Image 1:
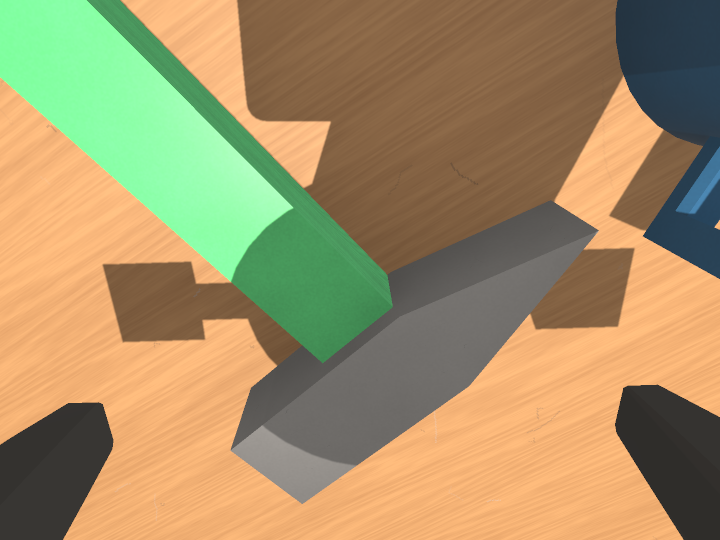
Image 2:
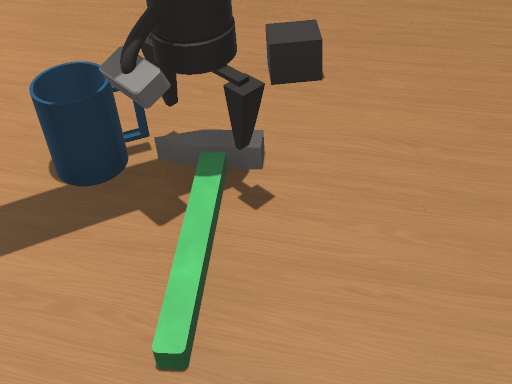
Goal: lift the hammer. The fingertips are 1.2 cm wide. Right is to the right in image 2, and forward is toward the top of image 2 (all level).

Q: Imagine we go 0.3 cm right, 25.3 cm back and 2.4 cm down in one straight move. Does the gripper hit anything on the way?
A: No
